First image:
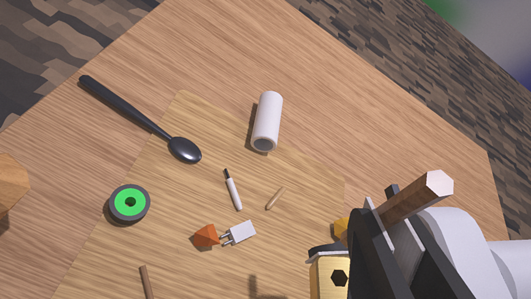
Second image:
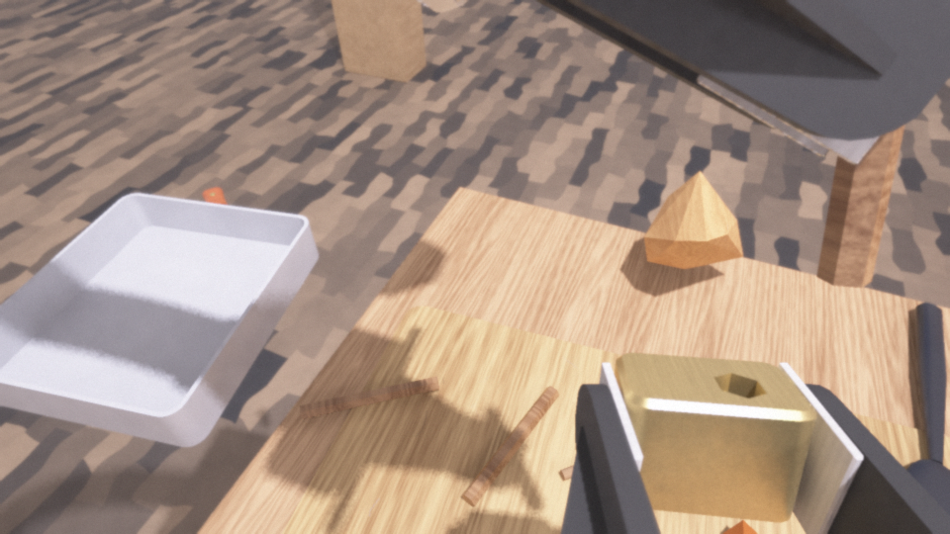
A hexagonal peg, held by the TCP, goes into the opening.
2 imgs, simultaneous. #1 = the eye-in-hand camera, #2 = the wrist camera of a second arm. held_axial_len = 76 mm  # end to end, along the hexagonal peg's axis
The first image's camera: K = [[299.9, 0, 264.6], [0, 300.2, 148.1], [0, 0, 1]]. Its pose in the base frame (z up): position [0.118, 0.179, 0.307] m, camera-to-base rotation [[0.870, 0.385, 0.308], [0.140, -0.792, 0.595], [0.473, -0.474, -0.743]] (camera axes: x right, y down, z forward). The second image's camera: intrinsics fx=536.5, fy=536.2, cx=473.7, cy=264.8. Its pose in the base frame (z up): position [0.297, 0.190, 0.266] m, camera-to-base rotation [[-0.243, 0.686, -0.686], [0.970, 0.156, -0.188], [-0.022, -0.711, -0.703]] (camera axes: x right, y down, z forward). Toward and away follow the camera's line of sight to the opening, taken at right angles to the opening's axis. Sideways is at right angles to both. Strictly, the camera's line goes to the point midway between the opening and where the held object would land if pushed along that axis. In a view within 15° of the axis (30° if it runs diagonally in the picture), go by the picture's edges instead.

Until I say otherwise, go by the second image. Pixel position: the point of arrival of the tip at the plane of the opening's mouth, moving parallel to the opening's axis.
(815, 391)
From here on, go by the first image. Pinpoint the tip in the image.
(347, 239)
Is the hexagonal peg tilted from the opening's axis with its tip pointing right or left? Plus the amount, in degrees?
3 degrees left
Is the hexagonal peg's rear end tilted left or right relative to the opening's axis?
Right
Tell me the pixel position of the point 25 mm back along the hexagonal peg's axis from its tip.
(367, 227)
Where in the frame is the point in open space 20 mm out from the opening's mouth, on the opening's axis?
(349, 270)
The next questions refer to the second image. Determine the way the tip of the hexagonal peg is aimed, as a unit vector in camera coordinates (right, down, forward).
[0.07, 0.93, 0.36]
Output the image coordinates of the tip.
(843, 279)
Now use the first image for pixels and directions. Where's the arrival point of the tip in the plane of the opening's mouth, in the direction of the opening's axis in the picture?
(336, 251)
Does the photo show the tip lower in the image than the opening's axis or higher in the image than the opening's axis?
Higher
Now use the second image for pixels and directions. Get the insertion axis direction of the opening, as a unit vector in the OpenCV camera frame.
[-0.02, 0.95, 0.31]
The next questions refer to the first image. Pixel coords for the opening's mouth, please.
(339, 278)
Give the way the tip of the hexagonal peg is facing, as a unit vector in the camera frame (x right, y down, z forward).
[-0.08, 0.47, 0.88]
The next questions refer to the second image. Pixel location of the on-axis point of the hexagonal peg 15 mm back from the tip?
(859, 197)
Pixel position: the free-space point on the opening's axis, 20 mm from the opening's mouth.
(758, 289)
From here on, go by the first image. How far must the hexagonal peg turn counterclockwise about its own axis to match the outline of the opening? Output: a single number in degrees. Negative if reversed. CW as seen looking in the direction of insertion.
-13
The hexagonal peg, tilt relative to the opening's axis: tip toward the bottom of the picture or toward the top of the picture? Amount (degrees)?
5 degrees up
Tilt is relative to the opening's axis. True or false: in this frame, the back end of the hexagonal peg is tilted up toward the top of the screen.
False
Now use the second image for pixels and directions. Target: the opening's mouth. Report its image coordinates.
(739, 385)
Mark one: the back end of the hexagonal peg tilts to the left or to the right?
left
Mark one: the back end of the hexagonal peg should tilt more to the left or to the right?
right
